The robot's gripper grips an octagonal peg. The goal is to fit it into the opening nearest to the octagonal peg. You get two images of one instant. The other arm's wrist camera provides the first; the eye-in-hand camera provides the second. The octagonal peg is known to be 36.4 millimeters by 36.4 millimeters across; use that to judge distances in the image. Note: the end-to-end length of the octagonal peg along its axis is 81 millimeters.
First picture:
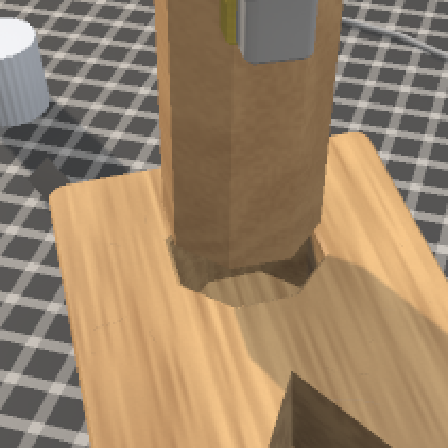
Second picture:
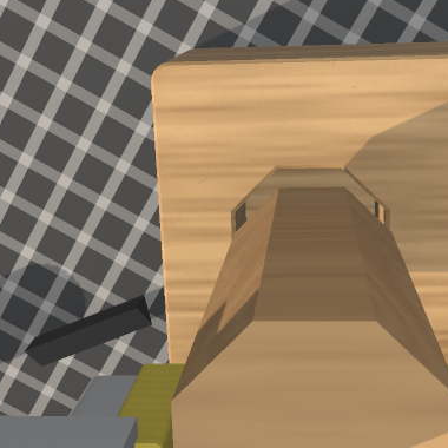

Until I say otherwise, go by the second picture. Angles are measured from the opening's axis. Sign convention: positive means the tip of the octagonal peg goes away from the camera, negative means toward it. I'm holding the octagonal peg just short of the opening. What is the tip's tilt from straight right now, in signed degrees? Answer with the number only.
4
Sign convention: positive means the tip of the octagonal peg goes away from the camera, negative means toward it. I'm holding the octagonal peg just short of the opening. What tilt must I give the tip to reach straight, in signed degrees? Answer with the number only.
-4
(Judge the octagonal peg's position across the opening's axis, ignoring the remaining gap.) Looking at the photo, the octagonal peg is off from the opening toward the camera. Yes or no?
No
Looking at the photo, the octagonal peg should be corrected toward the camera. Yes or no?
Yes
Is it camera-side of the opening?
No.
